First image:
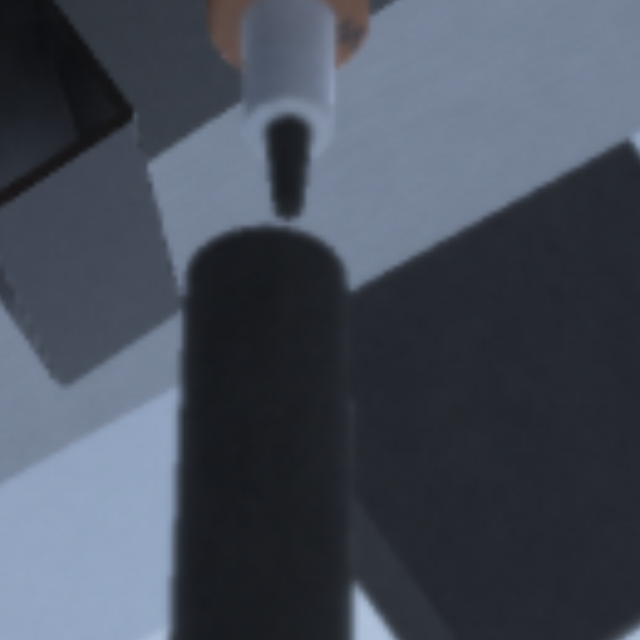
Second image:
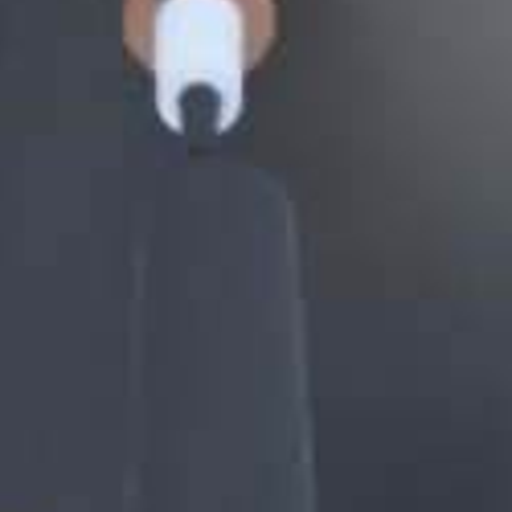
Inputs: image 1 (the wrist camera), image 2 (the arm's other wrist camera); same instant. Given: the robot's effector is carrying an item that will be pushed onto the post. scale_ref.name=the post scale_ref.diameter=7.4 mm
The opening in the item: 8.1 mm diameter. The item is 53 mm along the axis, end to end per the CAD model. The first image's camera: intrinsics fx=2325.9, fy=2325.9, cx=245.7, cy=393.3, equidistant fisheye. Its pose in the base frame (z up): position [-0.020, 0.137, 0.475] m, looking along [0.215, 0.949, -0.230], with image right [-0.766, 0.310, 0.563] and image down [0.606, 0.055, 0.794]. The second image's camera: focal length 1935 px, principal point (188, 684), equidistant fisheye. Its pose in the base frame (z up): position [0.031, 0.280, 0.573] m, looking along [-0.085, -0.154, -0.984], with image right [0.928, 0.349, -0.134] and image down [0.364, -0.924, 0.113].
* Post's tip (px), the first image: (288, 209)
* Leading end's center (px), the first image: (266, 280)
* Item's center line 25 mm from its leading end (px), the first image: (262, 566)
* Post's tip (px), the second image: (200, 156)
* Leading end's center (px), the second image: (215, 219)
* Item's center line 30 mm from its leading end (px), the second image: (220, 493)
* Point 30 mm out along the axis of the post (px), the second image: (202, 407)
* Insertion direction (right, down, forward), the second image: [0.00, -0.74, 0.67]
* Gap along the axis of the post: 7.0 mm
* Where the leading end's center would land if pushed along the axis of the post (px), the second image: (214, 168)
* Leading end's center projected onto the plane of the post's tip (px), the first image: (267, 210)
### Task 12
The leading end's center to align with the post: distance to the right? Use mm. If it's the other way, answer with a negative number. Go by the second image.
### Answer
-1.1
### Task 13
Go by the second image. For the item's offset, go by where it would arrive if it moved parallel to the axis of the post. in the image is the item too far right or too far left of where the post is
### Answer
too far right
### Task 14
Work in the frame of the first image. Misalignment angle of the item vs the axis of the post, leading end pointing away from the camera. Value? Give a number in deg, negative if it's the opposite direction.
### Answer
0
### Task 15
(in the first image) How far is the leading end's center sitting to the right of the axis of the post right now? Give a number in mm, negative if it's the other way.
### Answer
-1.5
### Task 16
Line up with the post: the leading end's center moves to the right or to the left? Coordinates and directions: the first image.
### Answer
Right
